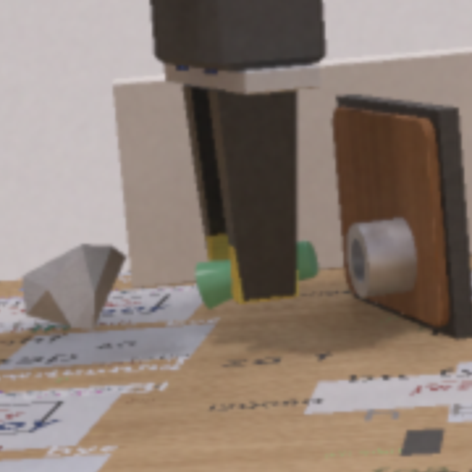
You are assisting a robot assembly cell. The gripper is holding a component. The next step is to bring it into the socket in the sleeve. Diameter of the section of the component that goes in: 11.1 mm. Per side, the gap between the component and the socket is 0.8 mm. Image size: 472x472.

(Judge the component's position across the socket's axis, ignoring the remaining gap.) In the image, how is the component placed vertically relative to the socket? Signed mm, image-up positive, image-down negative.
+2.4 mm
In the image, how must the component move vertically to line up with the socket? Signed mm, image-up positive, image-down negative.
-2.4 mm
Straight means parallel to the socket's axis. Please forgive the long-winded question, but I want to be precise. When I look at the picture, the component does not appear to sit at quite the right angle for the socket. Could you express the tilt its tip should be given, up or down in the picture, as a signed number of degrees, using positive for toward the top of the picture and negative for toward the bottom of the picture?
-7°
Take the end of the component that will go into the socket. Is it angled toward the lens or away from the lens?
Toward the lens
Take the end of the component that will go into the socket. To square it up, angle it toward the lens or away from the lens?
Away from the lens
